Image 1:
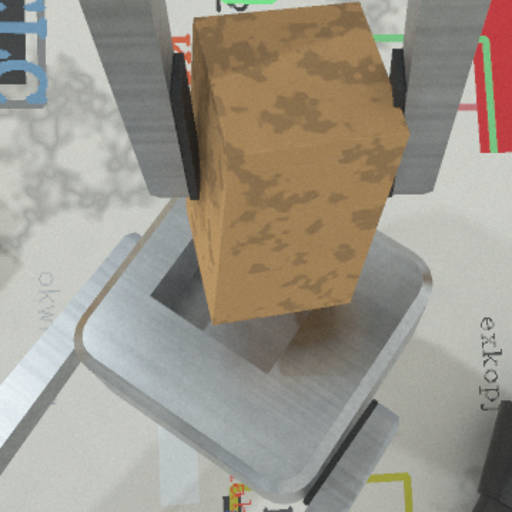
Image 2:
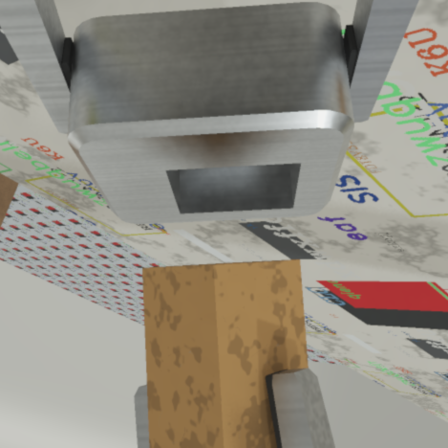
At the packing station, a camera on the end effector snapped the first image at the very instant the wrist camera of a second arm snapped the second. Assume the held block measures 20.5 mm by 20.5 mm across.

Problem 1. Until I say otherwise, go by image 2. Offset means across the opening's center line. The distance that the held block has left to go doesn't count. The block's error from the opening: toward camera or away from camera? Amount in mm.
Away from camera, 1.2 mm.

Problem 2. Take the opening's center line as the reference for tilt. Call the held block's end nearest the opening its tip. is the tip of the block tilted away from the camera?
no

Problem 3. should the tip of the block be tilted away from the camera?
yes

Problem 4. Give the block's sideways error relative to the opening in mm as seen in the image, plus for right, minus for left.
-3.3 mm

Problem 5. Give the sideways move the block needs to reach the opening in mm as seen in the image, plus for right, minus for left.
+3.3 mm
